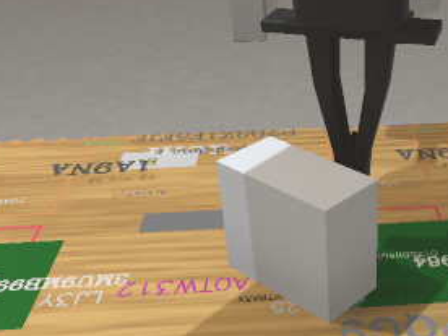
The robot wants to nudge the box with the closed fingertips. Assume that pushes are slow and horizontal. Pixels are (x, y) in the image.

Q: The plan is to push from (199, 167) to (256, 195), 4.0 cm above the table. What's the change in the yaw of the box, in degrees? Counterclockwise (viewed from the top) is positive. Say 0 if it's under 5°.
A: 0
